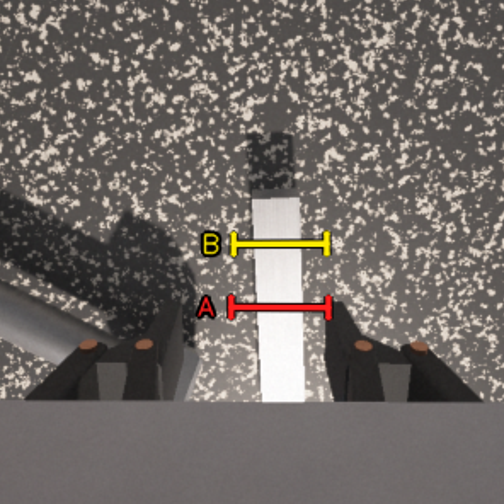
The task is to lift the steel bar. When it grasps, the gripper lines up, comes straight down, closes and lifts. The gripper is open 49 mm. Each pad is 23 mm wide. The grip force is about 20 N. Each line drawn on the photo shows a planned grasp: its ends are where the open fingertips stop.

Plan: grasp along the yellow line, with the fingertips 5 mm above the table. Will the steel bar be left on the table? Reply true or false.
false
